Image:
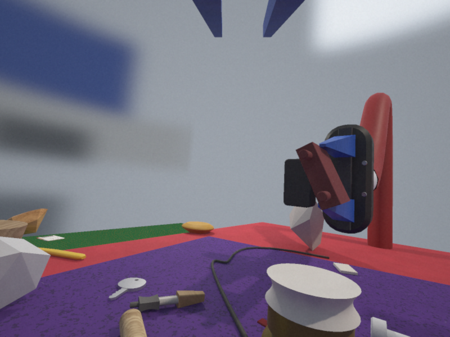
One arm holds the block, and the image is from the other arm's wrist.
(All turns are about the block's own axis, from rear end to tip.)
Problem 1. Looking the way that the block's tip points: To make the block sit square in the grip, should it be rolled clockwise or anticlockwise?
anticlockwise
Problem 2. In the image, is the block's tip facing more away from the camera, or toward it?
toward
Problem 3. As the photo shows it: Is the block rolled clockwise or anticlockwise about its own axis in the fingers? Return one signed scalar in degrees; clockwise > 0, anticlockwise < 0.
-24
